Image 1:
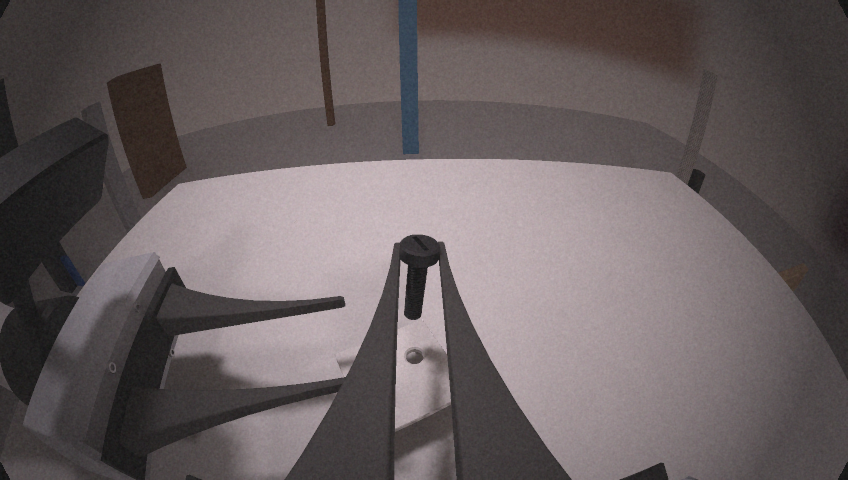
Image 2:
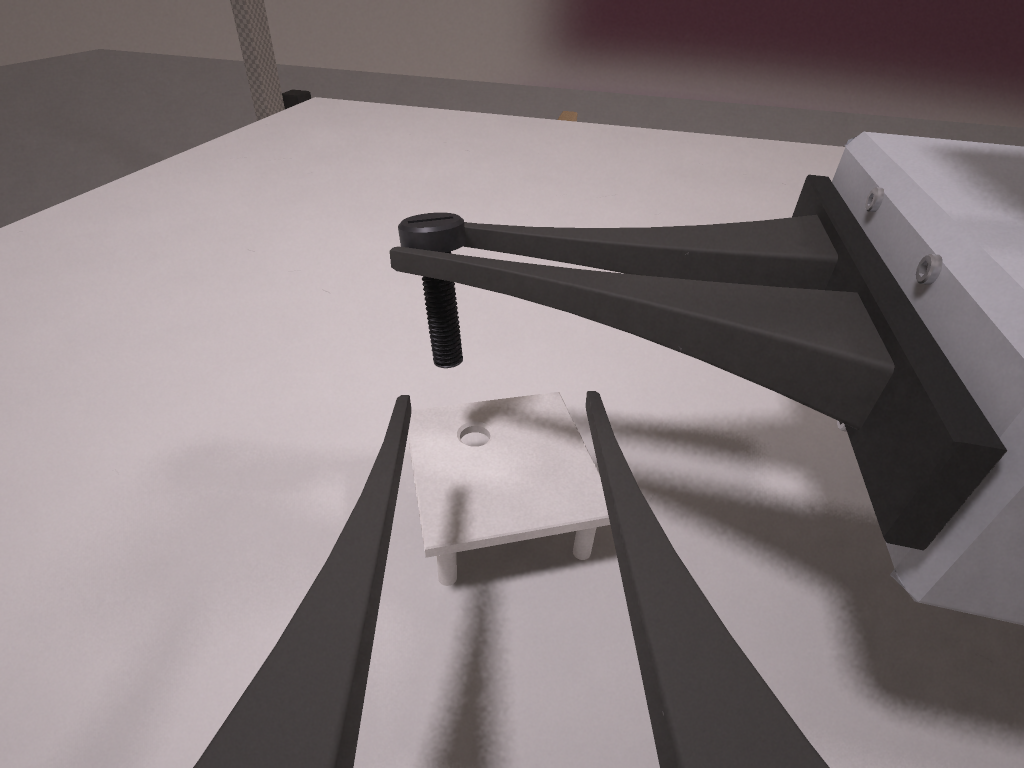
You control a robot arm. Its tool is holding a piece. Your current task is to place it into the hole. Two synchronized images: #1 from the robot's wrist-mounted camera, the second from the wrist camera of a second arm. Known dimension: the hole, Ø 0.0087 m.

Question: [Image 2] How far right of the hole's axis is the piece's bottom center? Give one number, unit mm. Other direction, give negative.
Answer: -6.9

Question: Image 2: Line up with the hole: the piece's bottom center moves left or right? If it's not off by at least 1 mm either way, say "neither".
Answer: right

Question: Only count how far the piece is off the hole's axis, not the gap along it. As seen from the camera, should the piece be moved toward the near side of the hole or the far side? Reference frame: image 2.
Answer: near

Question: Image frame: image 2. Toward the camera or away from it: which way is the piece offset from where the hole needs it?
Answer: Away

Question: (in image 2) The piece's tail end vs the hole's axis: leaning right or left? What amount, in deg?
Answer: 4.8° left

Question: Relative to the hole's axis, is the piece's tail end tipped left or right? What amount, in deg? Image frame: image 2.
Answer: 4.8° left

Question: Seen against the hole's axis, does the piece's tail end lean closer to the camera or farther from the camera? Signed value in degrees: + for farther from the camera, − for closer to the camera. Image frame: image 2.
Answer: 8.2

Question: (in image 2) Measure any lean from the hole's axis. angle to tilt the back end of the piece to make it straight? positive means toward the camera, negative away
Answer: +8.2°
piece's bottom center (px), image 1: (412, 314)
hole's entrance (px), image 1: (414, 355)
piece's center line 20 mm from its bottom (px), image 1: (416, 278)
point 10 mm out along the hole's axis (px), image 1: (414, 344)
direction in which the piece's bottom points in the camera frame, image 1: [-0.10, 0.86, 0.50]
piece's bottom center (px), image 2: (448, 361)
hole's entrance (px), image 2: (475, 433)
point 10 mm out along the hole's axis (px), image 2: (475, 407)
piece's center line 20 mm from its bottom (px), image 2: (439, 289)
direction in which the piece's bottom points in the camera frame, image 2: [0.06, 0.86, 0.51]
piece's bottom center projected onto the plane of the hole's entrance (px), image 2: (450, 429)
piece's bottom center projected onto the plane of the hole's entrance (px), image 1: (414, 343)
